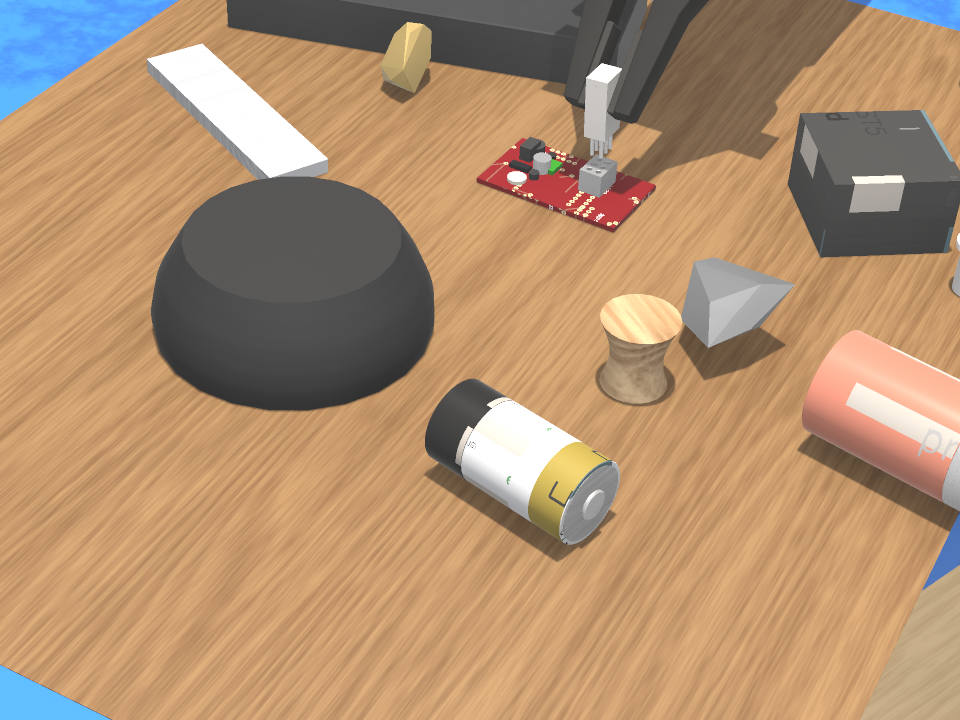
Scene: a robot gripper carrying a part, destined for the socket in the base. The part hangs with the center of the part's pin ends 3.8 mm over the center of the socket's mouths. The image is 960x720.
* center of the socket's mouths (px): [598, 165]
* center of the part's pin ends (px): [600, 151]
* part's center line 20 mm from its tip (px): [603, 100]
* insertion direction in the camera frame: [-0.04, 0.78, 0.63]
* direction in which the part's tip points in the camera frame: [0.00, 0.79, 0.61]
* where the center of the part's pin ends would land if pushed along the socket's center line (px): [599, 160]

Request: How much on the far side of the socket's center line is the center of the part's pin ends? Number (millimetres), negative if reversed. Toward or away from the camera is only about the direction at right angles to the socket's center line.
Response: 3.2

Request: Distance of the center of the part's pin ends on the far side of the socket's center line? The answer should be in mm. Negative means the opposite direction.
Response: 3.2

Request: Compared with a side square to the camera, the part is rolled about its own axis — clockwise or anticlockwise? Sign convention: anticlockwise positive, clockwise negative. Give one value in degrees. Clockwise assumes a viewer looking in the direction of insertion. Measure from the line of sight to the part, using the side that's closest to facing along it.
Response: -25

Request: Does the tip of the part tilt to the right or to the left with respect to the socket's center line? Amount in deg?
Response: 3° right

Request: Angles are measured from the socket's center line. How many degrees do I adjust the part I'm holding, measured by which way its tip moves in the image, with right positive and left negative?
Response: -3°
